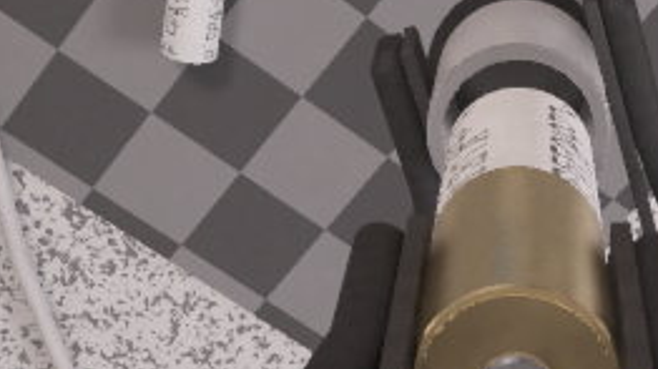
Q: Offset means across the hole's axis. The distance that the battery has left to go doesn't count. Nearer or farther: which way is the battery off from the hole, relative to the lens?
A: Nearer
